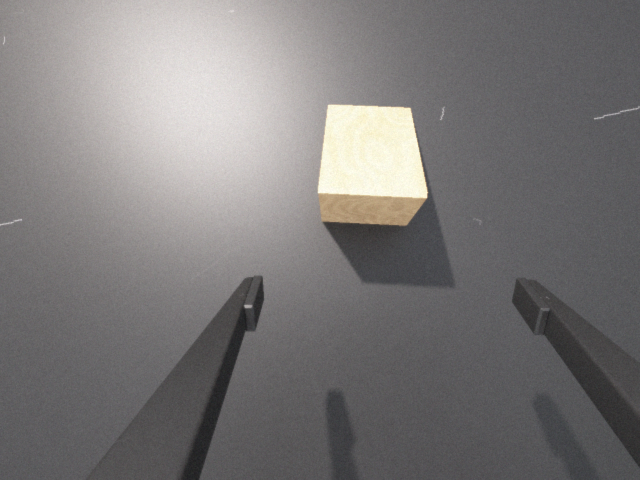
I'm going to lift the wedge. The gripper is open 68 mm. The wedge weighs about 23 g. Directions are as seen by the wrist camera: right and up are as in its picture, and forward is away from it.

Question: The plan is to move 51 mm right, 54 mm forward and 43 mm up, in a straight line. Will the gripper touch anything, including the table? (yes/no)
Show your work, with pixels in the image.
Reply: Path of the gripper's tip: (387, 288) to (496, 165)
Height above the table: 54 mm to 7 mm
After 46 mm, a finger hits the wedge at (354, 201).
Answer: yes

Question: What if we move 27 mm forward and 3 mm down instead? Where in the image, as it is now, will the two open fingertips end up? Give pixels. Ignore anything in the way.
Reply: (274, 288) and (477, 290)

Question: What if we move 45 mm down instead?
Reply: (263, 448) and (513, 454)

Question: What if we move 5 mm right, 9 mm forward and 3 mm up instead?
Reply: (285, 272) and (518, 274)
